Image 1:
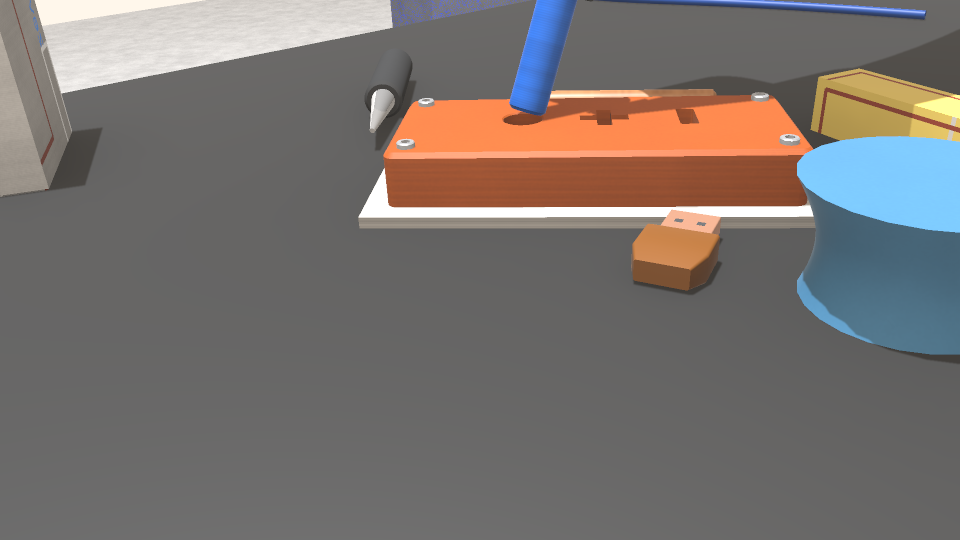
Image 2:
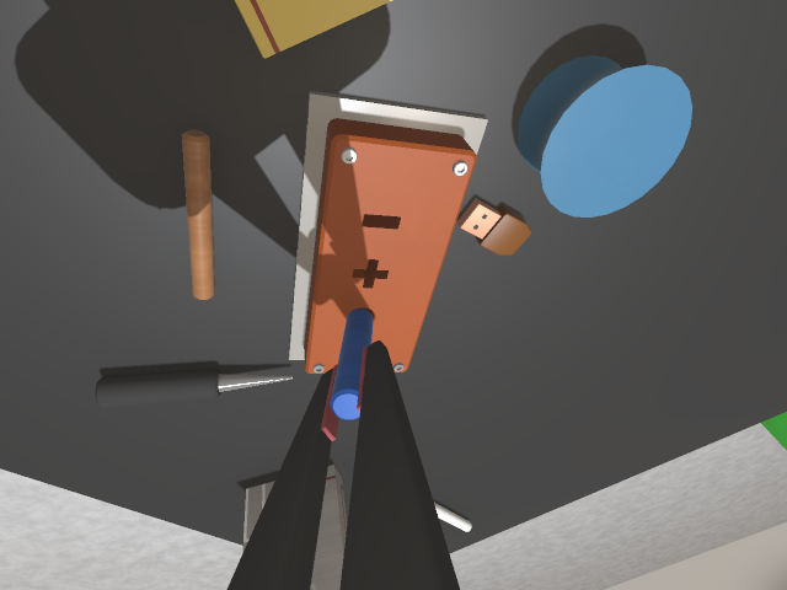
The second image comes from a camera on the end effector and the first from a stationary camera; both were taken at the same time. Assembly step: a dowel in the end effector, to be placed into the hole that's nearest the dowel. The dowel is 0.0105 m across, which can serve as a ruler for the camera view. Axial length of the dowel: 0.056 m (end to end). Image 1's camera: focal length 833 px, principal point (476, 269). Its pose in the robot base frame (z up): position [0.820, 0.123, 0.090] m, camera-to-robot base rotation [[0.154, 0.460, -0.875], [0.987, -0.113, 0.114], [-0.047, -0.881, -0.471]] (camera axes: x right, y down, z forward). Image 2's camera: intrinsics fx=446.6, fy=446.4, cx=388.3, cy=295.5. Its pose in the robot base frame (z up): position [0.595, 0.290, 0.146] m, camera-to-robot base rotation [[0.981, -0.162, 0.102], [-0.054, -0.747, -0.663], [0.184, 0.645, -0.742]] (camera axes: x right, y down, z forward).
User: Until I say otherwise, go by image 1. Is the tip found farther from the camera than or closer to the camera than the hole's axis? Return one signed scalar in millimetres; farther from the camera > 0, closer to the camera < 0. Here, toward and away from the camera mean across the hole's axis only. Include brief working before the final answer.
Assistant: Image 1: tip at (526, 111), hole at (522, 118)
Image 2: tip at (360, 319), hole at (361, 318)
Let g be the gap along the axis, d the offset away from image 1's camera, and s the offset to the right in image 1
s ≈ 1.0 mm
In image 1 it looks 1.9 mm out along the axis: 0.95 g + 0.31 d = 1.9
In image 2 it looks -0.5 mm across the axis (right is positive): -0.97 d + 0.25 s = -0.5
Solving: g = 1.7 mm, d = 0.8 mm
Answer: 0.8
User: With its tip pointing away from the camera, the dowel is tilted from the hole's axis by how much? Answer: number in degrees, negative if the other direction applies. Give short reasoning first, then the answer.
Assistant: If it were straight, the dowel would be seen about 72° from end-on
It's seen about 86° from end-on
Its rear end leans 86 - 72 = 14° farther from the camera, so its tip points closer to the camera
Answer: -14
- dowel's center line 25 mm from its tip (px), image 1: (551, 20)
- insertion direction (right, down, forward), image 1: [0.05, 0.88, 0.47]
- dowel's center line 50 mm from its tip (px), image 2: (350, 393)
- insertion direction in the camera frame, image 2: [-0.18, -0.65, 0.74]
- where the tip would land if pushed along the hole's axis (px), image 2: (359, 316)
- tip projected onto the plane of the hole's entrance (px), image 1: (526, 117)
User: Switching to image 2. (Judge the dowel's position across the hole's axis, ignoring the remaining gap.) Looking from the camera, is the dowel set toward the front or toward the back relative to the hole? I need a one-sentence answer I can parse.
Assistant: It is set toward the front.
